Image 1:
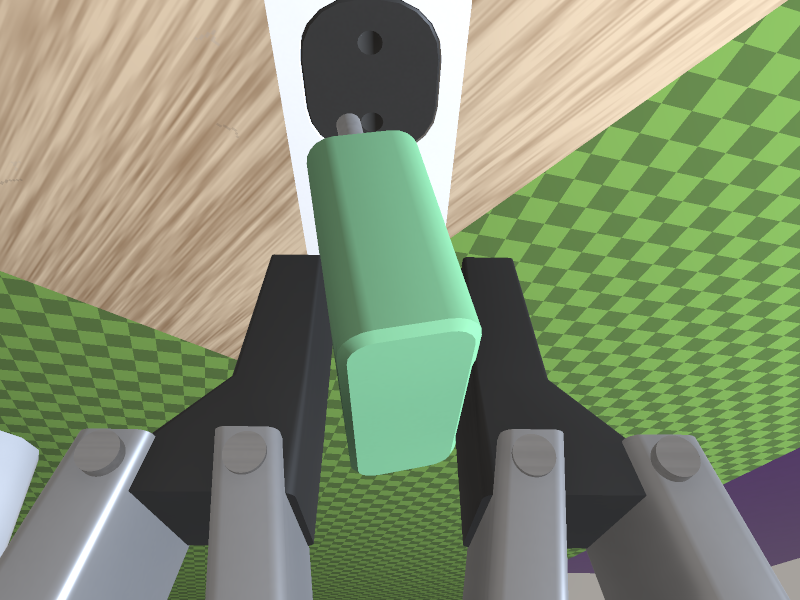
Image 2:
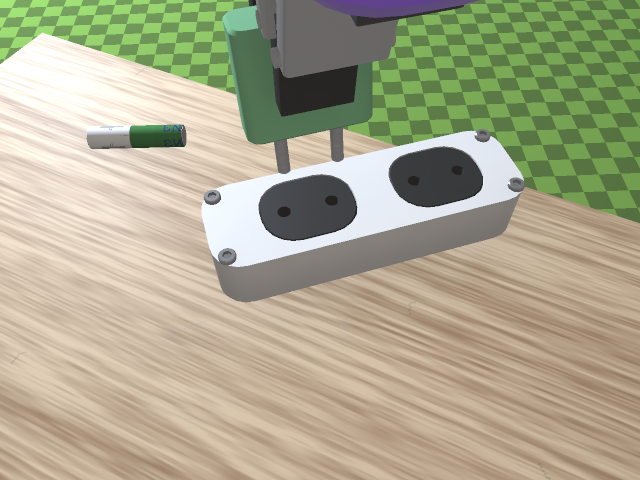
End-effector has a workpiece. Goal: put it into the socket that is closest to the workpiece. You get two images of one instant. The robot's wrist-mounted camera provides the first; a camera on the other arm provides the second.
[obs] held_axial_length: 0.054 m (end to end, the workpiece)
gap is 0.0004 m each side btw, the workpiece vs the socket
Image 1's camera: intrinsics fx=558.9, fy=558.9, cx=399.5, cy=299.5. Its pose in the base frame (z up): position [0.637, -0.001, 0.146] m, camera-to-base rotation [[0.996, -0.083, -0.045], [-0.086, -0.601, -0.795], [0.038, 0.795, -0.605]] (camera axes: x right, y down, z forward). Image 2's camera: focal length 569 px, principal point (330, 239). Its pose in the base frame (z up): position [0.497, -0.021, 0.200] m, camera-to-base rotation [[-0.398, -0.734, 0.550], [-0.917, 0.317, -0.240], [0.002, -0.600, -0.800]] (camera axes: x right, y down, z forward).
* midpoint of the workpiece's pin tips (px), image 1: (350, 165)
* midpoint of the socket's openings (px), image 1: (371, 84)
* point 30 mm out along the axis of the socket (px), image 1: (372, 175)
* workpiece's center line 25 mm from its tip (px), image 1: (372, 261)
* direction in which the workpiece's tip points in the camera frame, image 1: [-0.20, -0.78, 0.59]
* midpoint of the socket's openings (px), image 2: (308, 206)
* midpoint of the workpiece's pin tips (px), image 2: (311, 165)
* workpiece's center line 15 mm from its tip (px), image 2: (307, 127)
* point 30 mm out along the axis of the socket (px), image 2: (305, 149)
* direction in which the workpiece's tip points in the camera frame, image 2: [0.05, 0.71, 0.70]
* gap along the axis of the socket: 26.1 mm
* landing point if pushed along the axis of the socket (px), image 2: (312, 213)
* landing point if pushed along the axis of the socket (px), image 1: (352, 88)

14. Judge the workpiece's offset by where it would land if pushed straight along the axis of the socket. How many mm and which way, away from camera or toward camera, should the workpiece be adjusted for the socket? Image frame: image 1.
0.9 mm toward the camera.

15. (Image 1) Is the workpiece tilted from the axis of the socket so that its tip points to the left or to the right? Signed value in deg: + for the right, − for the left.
-9

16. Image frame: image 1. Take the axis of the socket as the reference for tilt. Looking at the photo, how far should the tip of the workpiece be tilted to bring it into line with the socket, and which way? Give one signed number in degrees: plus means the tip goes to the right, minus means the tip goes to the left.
9°

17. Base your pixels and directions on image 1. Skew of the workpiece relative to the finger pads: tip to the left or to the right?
left

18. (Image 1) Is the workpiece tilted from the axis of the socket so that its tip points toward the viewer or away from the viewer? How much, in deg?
away, 1°

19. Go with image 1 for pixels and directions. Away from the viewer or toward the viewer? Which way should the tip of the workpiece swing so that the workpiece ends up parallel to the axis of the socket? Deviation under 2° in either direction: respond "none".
none

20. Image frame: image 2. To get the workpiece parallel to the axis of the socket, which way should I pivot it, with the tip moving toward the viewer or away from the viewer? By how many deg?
away, 9°

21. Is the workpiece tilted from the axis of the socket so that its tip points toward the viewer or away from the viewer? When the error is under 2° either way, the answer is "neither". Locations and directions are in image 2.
toward
